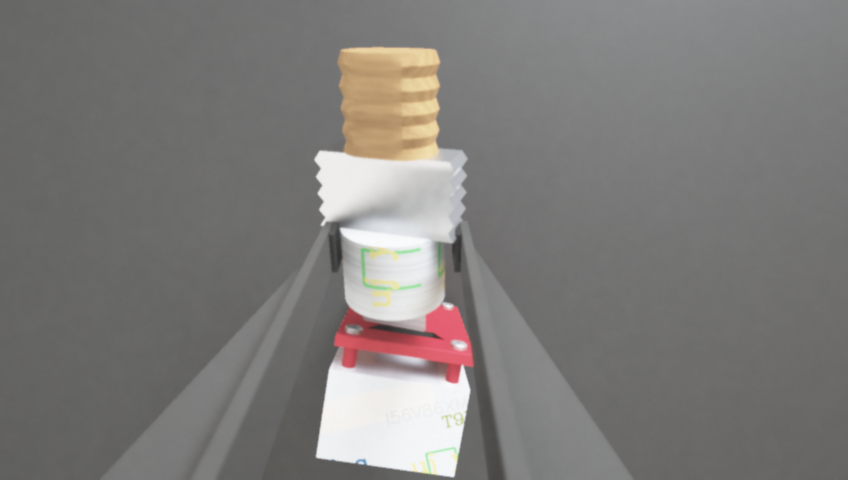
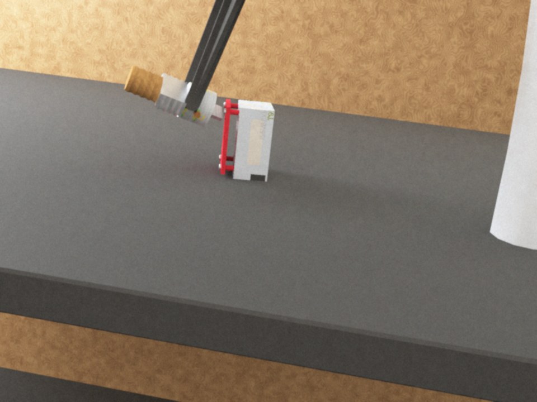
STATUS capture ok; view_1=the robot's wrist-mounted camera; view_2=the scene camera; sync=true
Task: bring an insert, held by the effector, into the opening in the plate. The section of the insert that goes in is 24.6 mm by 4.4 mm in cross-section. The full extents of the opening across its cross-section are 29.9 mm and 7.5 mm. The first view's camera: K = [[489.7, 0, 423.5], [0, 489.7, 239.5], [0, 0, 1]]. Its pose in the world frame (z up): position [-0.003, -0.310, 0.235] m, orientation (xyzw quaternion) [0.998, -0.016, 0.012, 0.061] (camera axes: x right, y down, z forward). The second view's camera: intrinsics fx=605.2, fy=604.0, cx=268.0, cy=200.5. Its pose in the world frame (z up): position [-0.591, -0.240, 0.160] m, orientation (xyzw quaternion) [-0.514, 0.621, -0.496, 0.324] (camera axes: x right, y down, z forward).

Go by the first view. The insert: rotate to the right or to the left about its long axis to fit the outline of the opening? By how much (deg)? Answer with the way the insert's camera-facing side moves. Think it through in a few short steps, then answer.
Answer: Across its tip, its midline runs from (368, 317) to (424, 328)
Matched to the opening, that would run from (366, 322) to (425, 322)
So it's rolled about 18° to the left
Final answer: right, 18°
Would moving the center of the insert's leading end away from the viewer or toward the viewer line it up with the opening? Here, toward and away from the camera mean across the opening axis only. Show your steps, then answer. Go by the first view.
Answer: The first view: tip at (396, 322), opening at (406, 331)
The second view: tip at (221, 114), opening at (224, 118)
Let g be the gap along the axis, d the offset away from the first view's camera, and s the offset to the right in the first view
s ≈ -4.3 mm
In the first view it looks 2.4 mm out along the axis: 0.95 g + 0.3 d = 2.4
In the second view it looks -3.3 mm across the axis (down is positive): 0.98 d - 0.2 s = -3.3
Solving: g = 3.9 mm, d = -4.2 mm
Final answer: away
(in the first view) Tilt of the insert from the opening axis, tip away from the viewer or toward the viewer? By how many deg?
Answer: away, 18°
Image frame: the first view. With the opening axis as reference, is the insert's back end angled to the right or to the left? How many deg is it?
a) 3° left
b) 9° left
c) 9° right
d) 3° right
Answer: b
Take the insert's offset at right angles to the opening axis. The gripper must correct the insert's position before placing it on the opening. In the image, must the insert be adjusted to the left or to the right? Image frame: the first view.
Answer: To the right
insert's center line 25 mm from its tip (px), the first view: (394, 262)
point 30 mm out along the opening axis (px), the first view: (419, 254)
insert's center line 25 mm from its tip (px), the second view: (197, 105)
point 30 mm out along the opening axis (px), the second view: (194, 115)
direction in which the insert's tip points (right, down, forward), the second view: [0.89, 0.32, 0.34]
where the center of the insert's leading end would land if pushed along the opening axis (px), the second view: (225, 114)
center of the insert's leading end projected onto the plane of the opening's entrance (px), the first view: (394, 332)
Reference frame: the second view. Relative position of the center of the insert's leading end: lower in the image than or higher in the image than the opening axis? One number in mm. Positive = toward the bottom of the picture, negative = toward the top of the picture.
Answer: -3.3
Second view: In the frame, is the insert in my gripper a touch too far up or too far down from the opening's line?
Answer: up
